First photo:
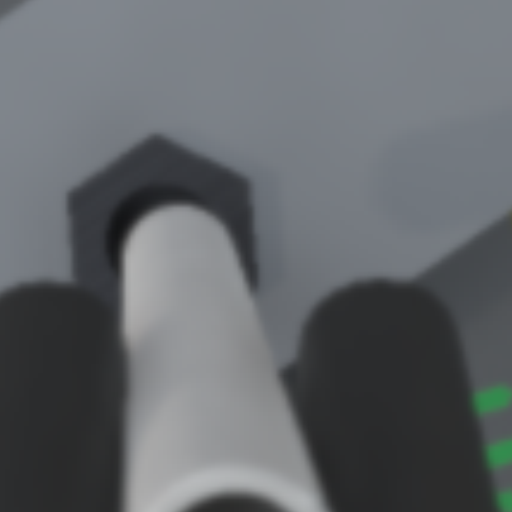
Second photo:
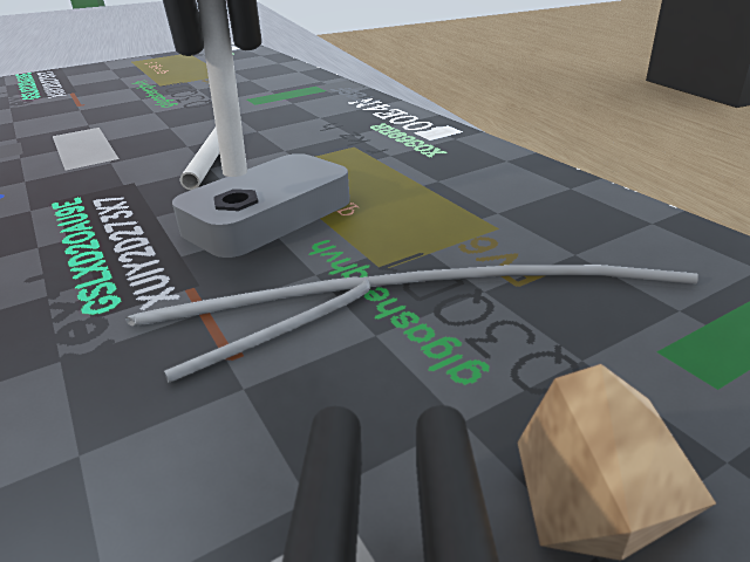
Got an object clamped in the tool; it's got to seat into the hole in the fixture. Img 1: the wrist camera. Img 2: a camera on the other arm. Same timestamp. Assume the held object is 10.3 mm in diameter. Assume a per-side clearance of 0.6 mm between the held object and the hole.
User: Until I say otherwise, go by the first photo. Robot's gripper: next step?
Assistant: Tilt the object's back end 3° to the left, pivoting on its tip. Shift the object 1.9 mm to the left. Then push it straight in.
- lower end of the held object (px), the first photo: (179, 261)
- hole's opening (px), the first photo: (162, 241)
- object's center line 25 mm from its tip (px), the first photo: (189, 315)
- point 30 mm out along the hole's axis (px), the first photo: (153, 301)
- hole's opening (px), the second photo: (235, 198)
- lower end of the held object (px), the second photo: (235, 172)
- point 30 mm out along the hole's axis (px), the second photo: (222, 130)
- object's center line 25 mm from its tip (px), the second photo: (227, 113)
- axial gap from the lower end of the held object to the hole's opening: 11.6 mm
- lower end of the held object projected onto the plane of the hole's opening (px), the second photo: (239, 197)
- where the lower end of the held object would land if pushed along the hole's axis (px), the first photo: (181, 240)
